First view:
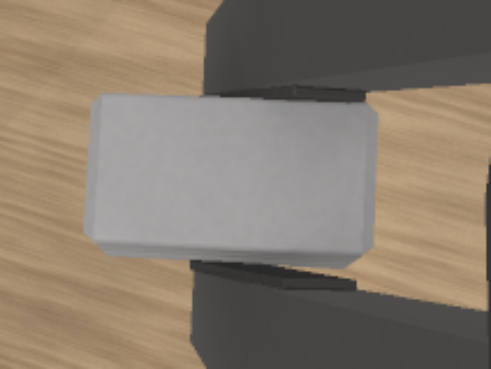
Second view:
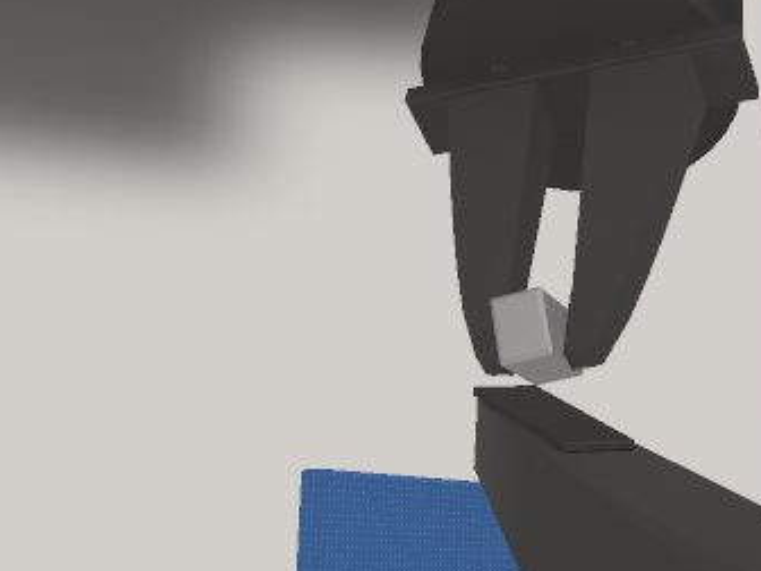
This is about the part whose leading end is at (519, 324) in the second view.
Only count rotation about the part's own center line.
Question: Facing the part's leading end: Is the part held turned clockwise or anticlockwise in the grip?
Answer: anticlockwise

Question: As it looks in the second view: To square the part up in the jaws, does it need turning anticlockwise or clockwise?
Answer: clockwise

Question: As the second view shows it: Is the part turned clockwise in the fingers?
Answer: no
